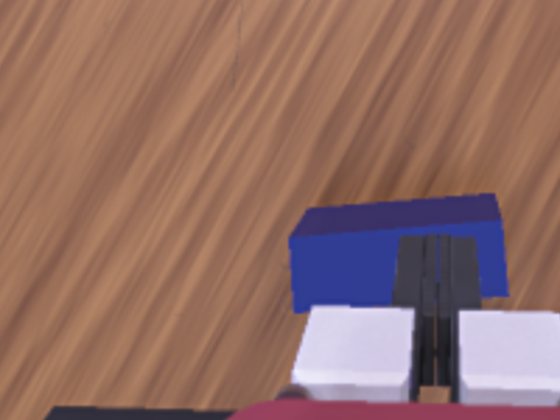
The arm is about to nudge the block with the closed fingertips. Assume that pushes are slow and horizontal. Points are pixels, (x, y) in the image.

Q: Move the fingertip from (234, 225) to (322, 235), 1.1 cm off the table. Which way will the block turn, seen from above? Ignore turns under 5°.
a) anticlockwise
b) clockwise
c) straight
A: c
